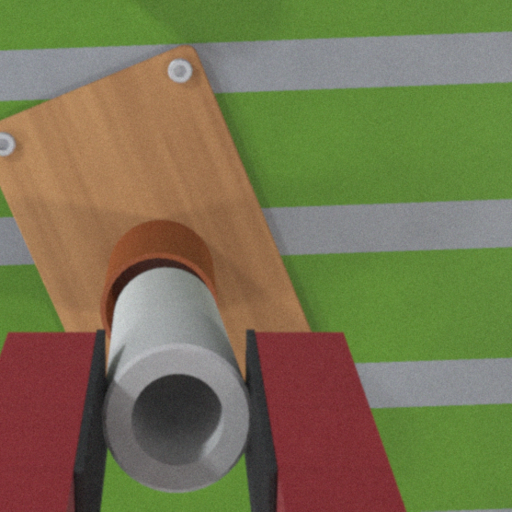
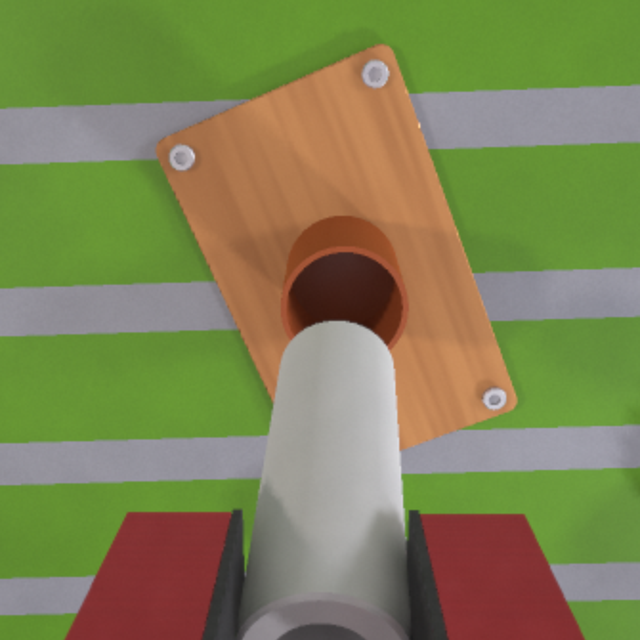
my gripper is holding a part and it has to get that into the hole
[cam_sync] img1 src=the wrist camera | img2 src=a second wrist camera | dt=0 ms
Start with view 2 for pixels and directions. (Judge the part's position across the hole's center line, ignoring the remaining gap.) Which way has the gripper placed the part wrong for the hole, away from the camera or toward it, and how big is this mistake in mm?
Away from the camera, 5.3 mm.

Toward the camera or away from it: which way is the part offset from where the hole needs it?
Away

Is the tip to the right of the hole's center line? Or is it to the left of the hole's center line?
left

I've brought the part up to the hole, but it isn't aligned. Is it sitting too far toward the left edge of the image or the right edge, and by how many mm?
The left edge, 2.0 mm

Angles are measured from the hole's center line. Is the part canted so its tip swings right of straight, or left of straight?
Right

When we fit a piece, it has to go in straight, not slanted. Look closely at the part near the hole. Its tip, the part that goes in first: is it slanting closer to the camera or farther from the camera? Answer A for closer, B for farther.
A

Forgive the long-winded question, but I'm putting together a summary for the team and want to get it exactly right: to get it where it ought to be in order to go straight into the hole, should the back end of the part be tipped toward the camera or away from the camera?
Toward
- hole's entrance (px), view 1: (159, 310)
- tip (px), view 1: (166, 319)
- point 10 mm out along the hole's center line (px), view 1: (158, 324)
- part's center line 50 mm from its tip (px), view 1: (173, 379)
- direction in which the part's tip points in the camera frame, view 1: [-0.03, -0.05, 1.00]
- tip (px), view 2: (336, 372)
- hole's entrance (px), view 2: (344, 309)
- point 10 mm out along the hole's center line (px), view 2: (345, 324)
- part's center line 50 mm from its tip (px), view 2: (328, 541)
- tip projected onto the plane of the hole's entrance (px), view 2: (335, 333)
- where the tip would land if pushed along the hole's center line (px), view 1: (166, 287)

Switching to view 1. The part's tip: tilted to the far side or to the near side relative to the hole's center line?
far side
